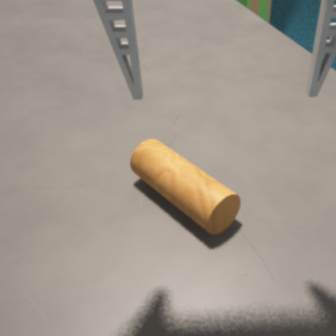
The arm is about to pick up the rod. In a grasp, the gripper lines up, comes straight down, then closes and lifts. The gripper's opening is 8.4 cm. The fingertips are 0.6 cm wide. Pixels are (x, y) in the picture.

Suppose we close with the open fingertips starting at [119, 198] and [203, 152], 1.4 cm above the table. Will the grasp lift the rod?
Yes.
